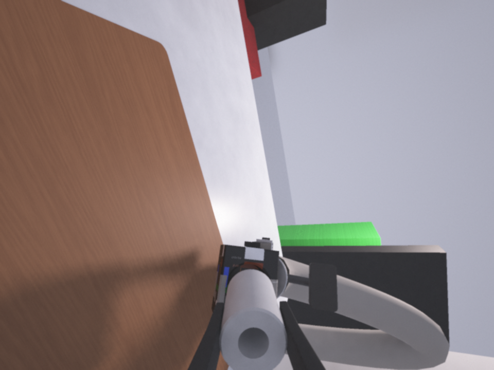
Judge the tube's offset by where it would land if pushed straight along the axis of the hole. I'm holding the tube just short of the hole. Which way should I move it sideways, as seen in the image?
Right.
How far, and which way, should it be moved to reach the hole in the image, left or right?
3 mm right
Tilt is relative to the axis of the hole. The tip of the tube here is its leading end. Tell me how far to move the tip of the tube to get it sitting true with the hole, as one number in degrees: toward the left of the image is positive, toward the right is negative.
13°
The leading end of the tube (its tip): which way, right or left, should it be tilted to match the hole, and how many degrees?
Left, 13°
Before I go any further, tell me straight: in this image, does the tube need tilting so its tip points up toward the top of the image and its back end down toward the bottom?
No
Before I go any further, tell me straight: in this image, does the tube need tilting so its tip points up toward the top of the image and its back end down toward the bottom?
No
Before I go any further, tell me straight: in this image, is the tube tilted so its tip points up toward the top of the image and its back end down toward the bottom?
Yes
